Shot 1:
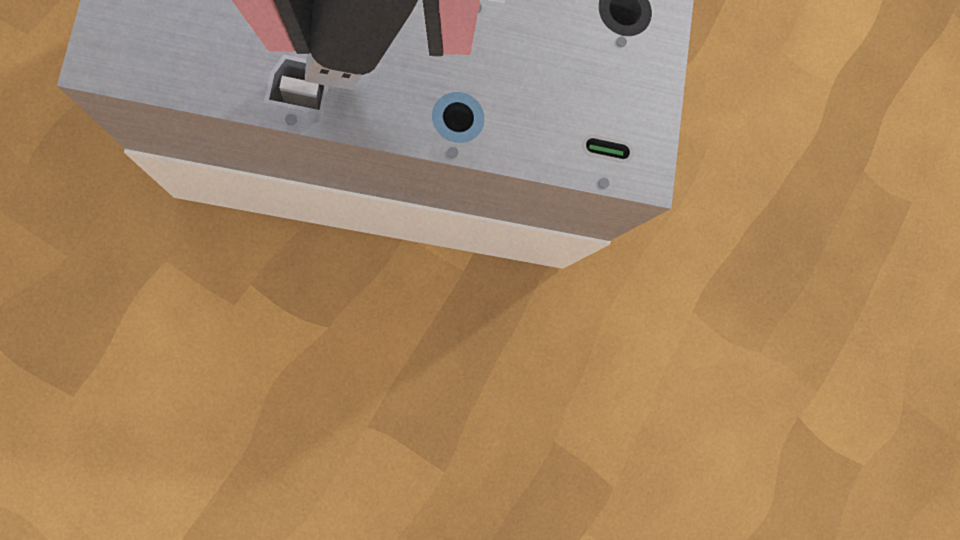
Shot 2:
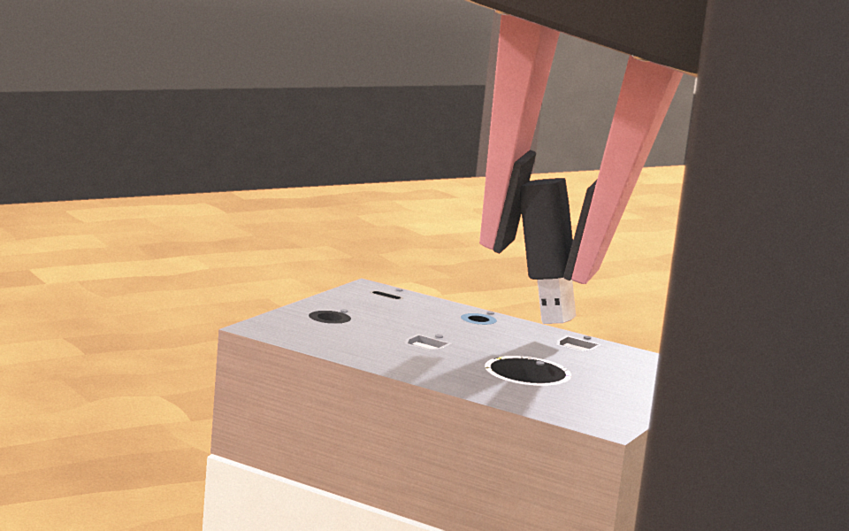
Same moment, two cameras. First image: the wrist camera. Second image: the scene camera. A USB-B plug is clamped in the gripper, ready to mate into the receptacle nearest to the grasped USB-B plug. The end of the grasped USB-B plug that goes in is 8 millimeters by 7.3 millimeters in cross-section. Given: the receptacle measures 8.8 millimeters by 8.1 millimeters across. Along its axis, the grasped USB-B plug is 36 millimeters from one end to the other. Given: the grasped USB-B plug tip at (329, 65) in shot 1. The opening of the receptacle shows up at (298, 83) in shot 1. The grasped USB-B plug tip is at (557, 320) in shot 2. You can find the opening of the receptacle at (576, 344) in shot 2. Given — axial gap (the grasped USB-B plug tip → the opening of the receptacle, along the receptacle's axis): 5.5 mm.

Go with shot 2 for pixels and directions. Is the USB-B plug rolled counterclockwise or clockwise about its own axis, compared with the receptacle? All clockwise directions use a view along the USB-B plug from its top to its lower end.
Counterclockwise
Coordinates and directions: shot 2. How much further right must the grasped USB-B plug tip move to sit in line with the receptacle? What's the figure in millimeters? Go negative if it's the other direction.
5.7
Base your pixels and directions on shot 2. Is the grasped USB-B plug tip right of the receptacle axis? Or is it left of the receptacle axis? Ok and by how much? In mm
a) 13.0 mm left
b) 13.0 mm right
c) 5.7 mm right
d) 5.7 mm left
d
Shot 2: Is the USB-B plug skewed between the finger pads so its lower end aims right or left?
Right
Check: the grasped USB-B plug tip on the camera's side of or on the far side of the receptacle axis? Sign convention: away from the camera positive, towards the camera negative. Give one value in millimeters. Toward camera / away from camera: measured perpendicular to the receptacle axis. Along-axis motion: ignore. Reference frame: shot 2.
0.2
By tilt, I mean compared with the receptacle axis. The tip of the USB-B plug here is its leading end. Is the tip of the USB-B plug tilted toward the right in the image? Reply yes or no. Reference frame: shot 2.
yes
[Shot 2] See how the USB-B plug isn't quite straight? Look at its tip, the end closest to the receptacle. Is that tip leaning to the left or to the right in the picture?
Right
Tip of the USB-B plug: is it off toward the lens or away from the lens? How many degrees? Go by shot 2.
Toward the lens, 4.6°
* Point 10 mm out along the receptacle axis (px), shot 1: (292, 58)
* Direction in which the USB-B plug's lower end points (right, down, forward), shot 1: [-0.39, 0.11, 0.91]
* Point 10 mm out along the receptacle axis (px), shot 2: (581, 307)
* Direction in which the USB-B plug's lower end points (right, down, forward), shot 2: [0.12, 0.98, 0.16]
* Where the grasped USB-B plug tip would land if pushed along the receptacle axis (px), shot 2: (554, 341)
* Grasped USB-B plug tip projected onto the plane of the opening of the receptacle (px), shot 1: (331, 79)
